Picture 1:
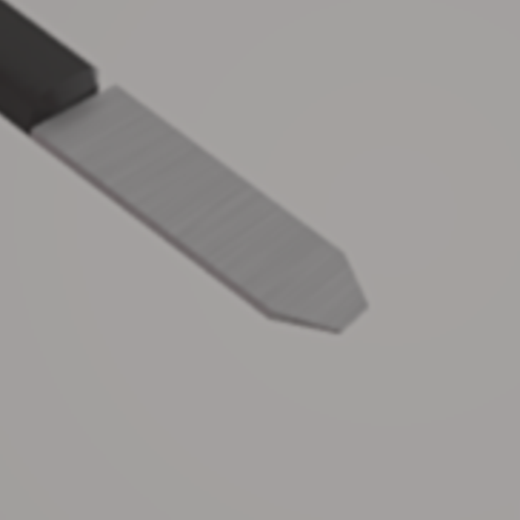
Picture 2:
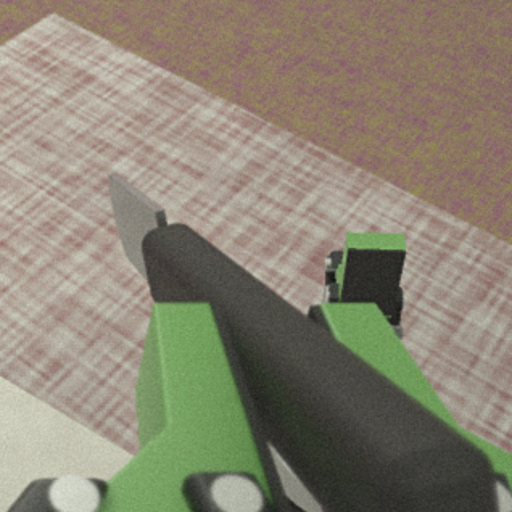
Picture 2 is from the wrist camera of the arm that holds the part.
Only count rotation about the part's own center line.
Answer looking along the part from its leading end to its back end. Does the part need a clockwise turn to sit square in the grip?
no
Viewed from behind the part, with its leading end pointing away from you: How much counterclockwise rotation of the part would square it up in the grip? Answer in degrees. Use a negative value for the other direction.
-14
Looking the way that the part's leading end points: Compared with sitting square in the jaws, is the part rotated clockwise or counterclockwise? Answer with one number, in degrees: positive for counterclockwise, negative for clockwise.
14
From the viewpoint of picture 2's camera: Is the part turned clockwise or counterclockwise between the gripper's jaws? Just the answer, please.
counterclockwise
